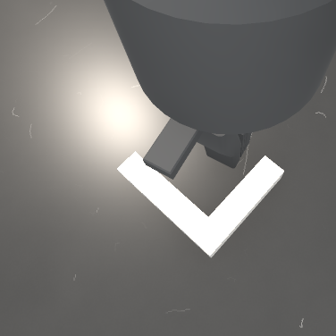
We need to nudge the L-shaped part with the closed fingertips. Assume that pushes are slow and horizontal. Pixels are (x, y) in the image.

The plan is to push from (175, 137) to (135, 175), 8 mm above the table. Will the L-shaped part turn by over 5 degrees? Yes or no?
Yes
